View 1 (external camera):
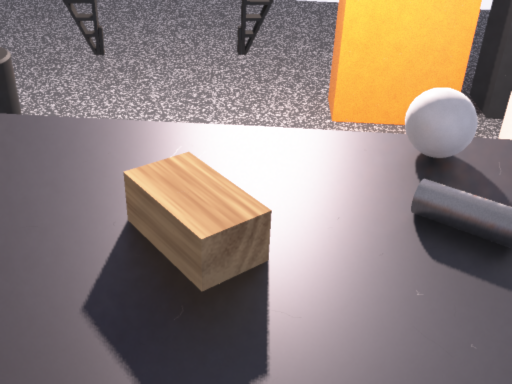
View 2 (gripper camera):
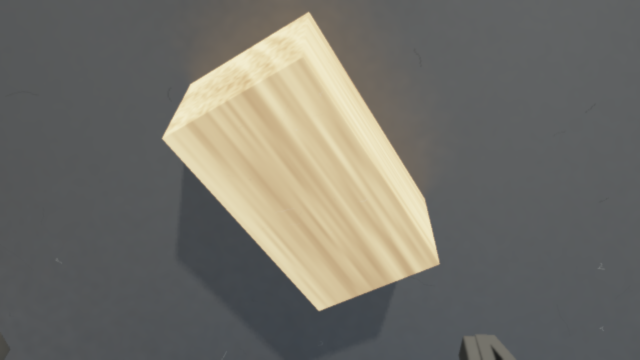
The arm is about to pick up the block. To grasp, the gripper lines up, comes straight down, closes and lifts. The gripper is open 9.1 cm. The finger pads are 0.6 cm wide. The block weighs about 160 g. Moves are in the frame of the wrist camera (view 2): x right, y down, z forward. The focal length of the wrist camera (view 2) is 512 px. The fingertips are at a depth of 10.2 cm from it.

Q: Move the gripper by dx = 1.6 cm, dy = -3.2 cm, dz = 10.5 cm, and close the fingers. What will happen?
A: It's held firmly, and lifts cleanly.

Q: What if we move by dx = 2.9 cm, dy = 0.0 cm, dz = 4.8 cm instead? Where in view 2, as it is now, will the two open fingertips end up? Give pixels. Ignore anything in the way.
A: [205, 288] and [516, 291]

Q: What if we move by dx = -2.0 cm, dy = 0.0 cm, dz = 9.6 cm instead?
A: [106, 261] and [340, 264]
